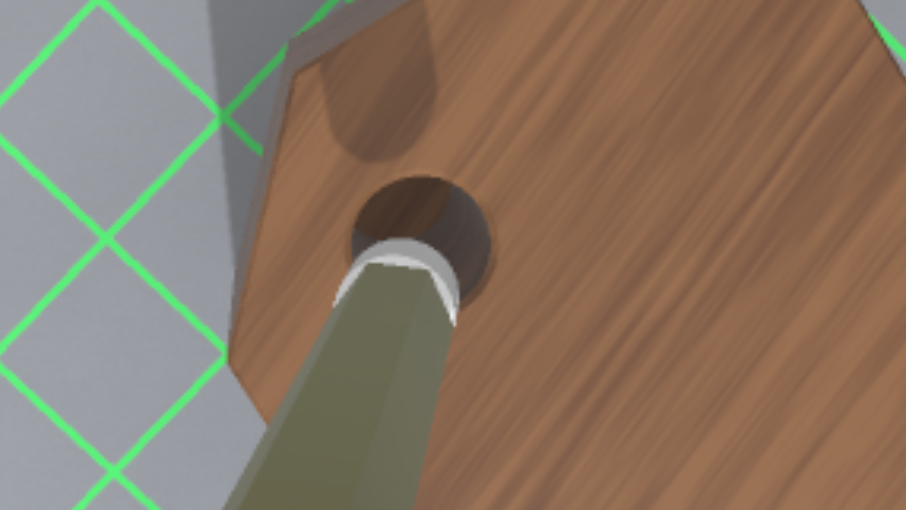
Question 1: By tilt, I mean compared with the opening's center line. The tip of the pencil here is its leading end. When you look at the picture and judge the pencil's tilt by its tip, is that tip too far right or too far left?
The tip is too far right.
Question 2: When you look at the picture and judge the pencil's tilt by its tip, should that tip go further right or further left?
The tip should go further left.
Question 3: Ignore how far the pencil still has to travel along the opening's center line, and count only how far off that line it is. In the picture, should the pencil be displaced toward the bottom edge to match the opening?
No
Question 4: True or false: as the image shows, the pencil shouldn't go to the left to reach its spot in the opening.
True
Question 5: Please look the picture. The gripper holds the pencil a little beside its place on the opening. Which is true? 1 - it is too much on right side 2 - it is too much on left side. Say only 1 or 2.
2
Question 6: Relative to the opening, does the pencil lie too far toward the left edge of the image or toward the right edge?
It lies too far toward the left edge.
